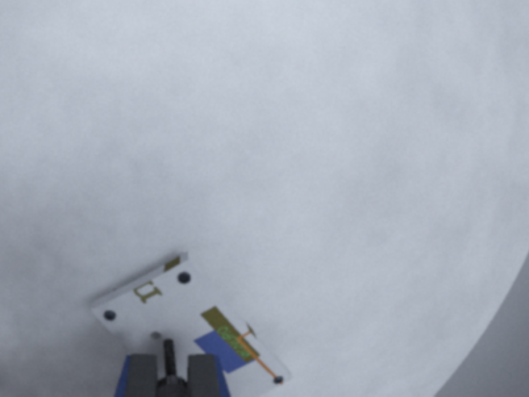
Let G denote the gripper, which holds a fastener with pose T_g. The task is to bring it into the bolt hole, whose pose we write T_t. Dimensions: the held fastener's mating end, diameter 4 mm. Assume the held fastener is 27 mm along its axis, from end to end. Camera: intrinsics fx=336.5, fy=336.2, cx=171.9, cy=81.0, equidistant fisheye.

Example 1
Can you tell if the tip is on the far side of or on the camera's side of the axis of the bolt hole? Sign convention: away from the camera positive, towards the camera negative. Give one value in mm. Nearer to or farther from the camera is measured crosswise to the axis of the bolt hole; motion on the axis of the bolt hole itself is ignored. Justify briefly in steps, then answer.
Tip at [168, 341], bolt hole at [155, 335]
Gap along the axis ≈ 7.5 mm
Pushed straight in, it lands at [168, 329]
Its miss has a component of 6.1 px towards the camera
Scale that way ≈ 1.79 px/mm
Offset = 6.1 / 1.79 = 3.4 mm
Final answer: -3.4
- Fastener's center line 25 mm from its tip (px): [172, 387]
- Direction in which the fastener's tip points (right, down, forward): [-0.05, 0.07, 1.00]
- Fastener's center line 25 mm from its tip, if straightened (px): [168, 388]
